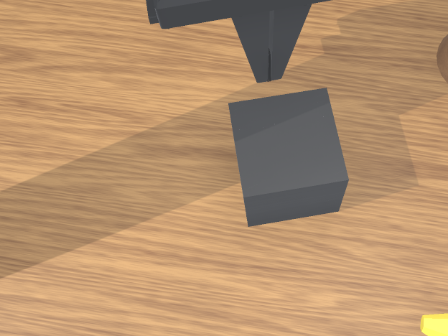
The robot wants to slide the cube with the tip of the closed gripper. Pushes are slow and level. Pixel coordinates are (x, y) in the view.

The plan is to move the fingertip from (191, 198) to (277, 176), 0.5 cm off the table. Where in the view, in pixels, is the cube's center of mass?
(285, 159)

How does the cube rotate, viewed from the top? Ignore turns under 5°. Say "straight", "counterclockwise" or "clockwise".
straight
